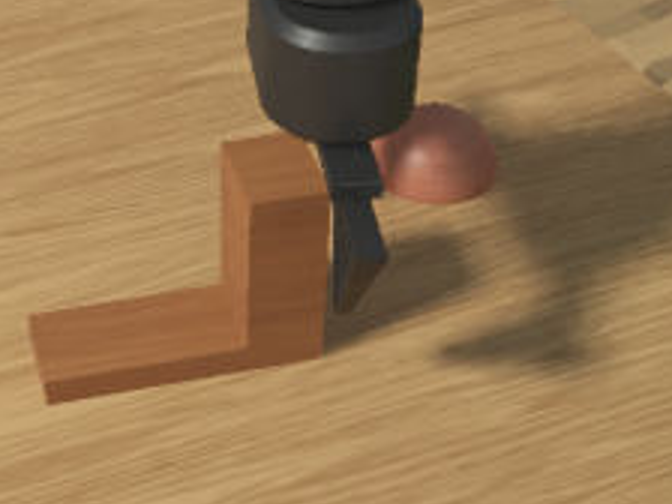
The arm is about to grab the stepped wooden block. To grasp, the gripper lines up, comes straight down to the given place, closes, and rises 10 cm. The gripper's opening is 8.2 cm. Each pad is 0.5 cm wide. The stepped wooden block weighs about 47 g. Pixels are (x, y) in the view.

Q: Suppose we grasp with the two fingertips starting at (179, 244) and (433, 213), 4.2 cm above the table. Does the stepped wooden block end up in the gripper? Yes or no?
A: Yes
